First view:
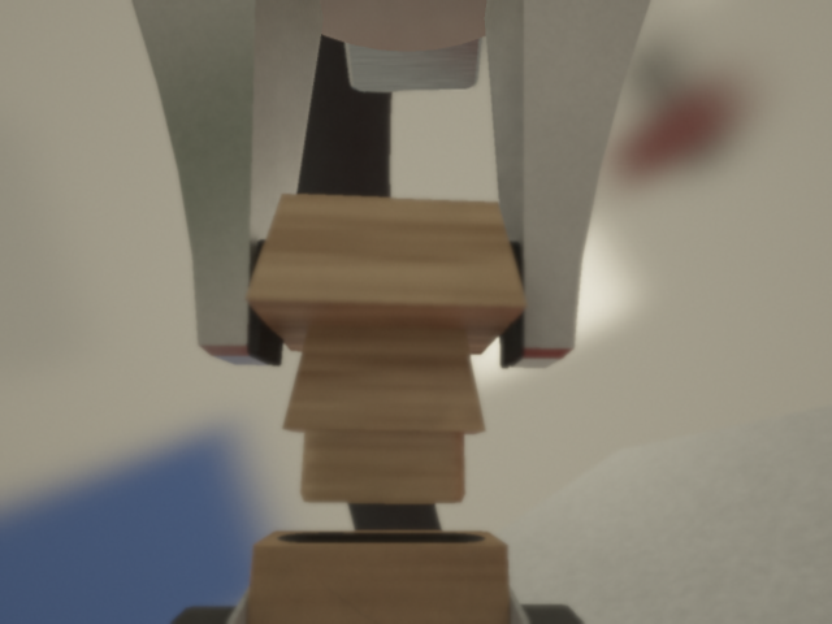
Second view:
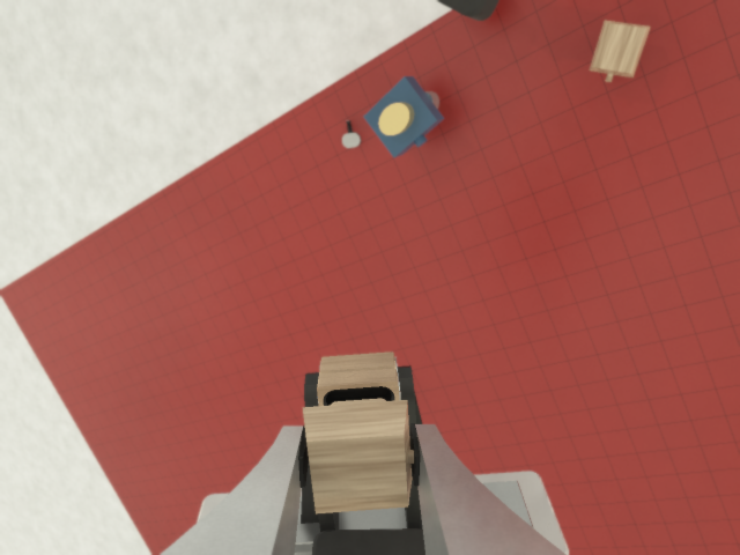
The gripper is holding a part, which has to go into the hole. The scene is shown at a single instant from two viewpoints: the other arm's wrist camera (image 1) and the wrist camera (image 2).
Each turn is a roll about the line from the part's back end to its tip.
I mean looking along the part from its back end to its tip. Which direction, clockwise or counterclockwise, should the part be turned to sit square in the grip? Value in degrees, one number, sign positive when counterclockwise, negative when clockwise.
-4
